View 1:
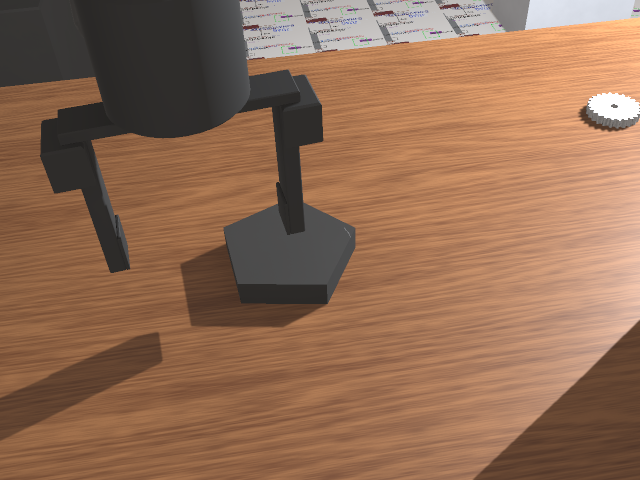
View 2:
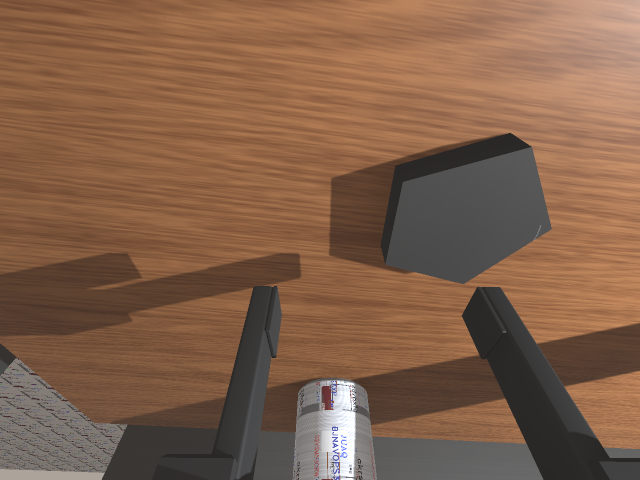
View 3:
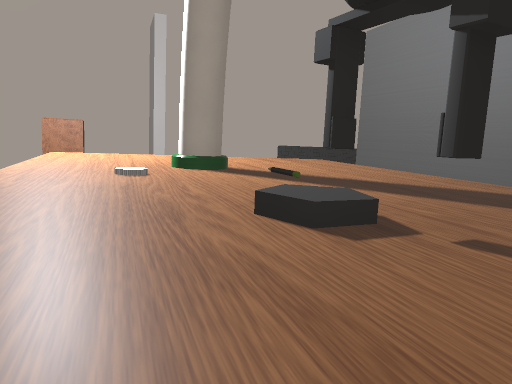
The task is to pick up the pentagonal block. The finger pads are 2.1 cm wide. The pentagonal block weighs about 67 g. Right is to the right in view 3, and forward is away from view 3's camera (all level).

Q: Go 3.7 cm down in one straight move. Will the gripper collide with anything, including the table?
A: Yes.
